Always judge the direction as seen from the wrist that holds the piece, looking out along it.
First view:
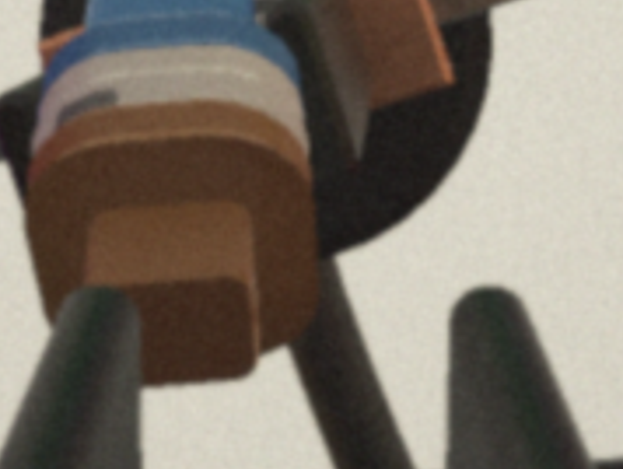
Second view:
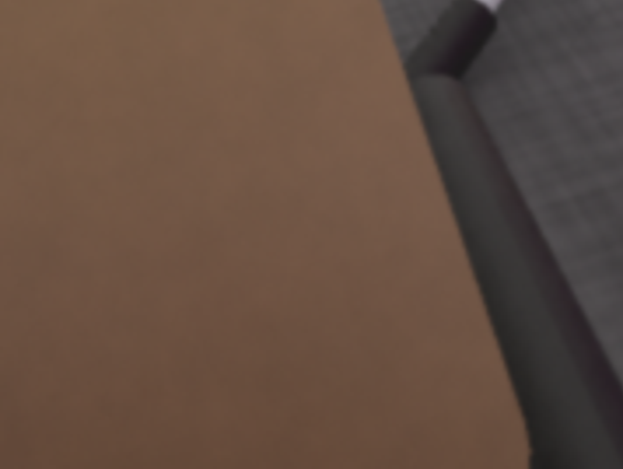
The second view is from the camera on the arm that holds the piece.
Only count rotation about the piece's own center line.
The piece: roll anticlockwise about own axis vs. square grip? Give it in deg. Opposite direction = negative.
16

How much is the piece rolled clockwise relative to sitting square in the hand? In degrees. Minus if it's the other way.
-16
